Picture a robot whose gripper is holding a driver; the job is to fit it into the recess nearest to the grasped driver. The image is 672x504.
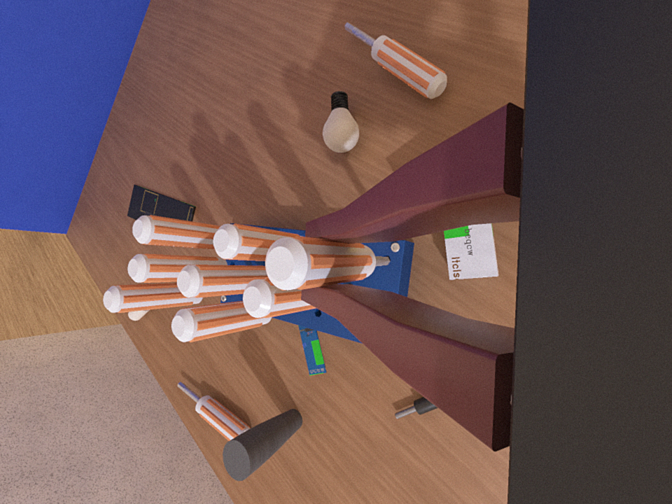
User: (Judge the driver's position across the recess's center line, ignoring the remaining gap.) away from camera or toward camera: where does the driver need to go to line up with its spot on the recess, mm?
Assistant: away from camera, 6.3 mm
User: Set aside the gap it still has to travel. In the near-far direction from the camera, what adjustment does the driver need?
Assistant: Move it farther from the camera.
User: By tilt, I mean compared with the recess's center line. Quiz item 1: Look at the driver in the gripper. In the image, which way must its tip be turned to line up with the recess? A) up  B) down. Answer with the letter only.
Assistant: B
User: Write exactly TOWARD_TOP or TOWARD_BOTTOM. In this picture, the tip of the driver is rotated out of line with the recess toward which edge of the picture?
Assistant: TOWARD_TOP
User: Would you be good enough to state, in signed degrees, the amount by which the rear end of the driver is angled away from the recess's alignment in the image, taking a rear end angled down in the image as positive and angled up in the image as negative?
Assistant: +2°
